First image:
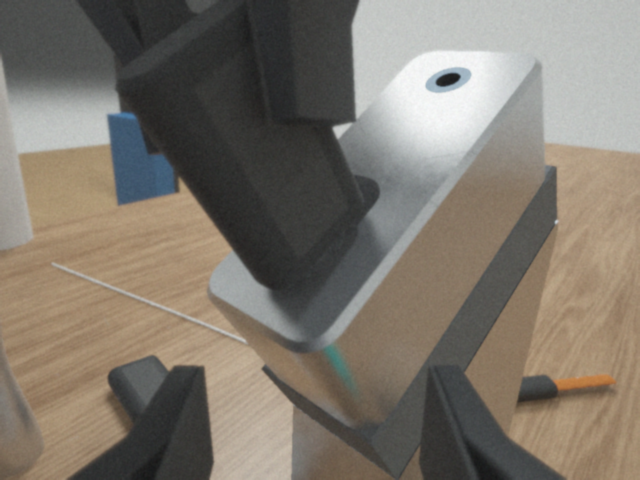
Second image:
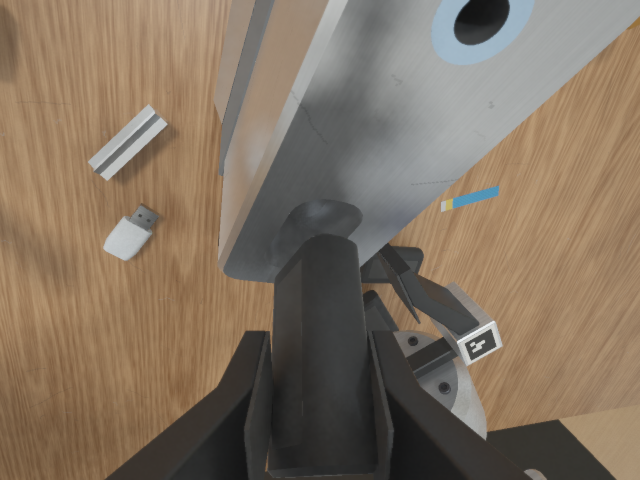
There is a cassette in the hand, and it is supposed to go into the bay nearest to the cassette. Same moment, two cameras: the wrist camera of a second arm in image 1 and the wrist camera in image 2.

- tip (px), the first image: (311, 240)
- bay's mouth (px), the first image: (322, 223)
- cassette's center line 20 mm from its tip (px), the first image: (272, 171)
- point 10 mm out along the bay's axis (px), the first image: (306, 192)
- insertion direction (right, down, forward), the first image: [0.35, 0.65, 0.68]
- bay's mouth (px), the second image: (310, 239)
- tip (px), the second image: (313, 261)
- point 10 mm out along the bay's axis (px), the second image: (312, 275)
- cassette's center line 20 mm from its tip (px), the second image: (315, 334)
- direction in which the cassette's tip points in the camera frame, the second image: [-0.03, -0.84, 0.54]
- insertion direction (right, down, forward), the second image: [-0.08, -0.86, 0.51]
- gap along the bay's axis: 2.4 mm
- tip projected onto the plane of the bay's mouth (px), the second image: (312, 253)
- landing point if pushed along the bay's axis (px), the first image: (315, 247)
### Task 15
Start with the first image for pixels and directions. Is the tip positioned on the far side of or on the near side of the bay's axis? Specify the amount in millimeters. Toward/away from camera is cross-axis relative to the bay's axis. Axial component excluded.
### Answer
6.5 mm to the near side
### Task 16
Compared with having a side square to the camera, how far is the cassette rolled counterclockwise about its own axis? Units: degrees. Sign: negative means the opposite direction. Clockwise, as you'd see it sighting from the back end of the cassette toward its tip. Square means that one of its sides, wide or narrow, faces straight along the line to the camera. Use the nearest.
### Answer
26
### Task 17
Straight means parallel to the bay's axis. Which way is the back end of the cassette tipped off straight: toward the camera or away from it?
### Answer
The back end is tipped away from the camera.
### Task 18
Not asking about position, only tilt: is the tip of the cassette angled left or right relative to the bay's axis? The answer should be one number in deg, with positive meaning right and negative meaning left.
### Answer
1
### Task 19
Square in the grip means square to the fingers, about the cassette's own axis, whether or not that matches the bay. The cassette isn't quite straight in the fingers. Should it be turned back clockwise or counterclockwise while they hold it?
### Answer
It should be turned back counterclockwise, 26 degrees.
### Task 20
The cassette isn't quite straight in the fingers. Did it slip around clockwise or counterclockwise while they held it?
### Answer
It slipped around clockwise, 26 degrees.
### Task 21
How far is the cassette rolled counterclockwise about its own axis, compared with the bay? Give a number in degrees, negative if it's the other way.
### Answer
-3
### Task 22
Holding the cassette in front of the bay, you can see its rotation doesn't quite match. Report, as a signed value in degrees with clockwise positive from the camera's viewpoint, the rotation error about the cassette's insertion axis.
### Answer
+3 degrees
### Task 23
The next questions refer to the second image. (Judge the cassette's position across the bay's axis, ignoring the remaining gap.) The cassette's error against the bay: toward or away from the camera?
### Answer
Away
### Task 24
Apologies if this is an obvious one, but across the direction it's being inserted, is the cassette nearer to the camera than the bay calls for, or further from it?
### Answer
further
